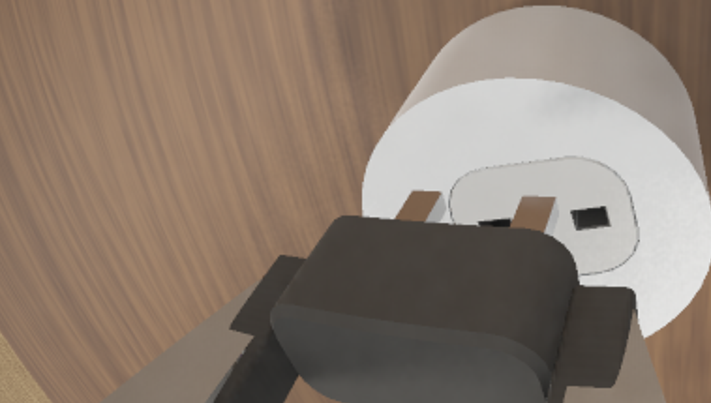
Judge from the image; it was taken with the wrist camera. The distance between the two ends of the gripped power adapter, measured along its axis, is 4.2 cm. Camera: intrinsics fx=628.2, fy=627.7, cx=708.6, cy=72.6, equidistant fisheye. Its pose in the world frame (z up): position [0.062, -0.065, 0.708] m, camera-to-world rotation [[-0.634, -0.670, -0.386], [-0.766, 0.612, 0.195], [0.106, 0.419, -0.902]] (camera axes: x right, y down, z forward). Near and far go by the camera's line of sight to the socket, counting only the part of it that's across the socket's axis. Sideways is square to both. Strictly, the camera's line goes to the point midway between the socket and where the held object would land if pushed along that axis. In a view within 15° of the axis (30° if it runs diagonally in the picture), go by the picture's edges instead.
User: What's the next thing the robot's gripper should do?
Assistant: Tilt the gripped power adapter's tail end 6° right and 3° closer to the camera, pivoting on its leading end. Roll it 7° counterclockwise, as seen from its tail end. Move the gripped power adapter 12.8 mm right and 17.7 mm farther from the camera. Then guide it straight in.
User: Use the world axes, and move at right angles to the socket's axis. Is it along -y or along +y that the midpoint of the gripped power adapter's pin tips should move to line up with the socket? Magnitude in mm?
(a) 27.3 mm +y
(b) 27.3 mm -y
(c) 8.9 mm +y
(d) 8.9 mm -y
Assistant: c
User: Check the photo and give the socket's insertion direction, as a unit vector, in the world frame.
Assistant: [0.00, 0.00, -1.00]
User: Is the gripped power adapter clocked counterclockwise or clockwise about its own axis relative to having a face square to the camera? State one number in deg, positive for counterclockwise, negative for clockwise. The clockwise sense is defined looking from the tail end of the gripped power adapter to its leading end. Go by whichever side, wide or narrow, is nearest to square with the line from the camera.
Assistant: 31
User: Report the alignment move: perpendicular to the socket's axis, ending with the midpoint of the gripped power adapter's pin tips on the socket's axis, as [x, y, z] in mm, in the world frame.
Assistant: [-19.9, 8.9, 0.0]
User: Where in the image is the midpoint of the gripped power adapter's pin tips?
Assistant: [484, 201]
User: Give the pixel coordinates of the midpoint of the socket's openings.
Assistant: [543, 224]
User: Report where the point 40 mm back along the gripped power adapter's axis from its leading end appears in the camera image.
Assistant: [406, 371]
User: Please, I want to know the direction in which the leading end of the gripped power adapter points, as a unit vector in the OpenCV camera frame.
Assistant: [0.00, -0.43, 0.90]
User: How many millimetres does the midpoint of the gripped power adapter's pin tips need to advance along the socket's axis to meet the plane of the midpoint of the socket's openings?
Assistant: 19.5 mm
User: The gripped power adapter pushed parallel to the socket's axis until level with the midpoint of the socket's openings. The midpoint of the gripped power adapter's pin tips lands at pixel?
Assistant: [502, 145]
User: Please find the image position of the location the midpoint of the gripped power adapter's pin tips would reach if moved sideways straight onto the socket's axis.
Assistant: [533, 284]
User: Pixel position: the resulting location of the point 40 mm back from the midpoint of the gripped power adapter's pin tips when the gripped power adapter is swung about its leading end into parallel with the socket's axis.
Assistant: [434, 373]
